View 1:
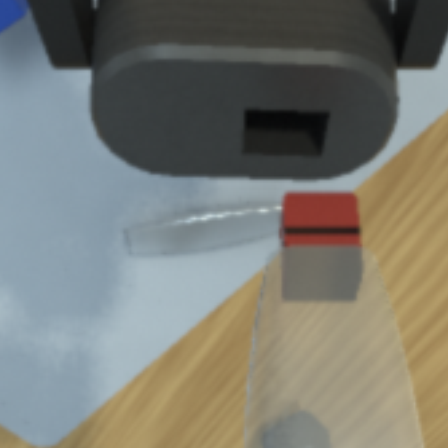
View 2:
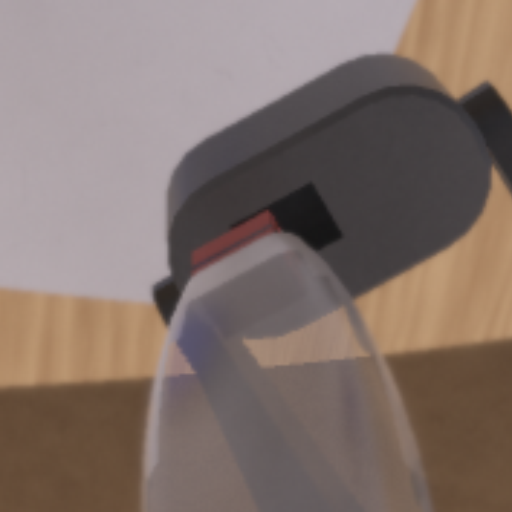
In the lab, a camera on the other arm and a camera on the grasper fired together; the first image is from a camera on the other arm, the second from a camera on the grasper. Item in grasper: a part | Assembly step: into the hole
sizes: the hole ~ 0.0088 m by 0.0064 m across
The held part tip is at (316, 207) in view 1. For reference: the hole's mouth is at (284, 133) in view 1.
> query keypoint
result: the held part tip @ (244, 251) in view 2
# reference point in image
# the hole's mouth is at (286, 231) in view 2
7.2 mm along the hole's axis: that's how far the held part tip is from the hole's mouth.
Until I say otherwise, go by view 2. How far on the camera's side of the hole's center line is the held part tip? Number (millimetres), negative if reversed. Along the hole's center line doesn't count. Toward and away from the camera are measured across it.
+1.5
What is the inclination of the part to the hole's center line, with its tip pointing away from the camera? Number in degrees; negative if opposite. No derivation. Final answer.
-1
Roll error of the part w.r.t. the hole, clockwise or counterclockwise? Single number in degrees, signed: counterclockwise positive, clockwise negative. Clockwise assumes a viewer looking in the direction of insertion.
+1
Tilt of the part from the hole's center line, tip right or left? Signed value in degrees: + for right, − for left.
+1
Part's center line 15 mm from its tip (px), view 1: (324, 330)
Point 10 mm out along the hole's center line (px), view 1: (286, 212)
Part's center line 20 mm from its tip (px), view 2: (257, 340)
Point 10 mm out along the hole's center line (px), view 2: (296, 266)
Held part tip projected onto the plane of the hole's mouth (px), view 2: (239, 227)
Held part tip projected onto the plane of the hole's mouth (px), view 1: (314, 152)
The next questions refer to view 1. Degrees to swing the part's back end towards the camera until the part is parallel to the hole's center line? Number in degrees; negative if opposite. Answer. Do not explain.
-1
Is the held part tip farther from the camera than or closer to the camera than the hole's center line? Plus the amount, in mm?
3.1 mm farther
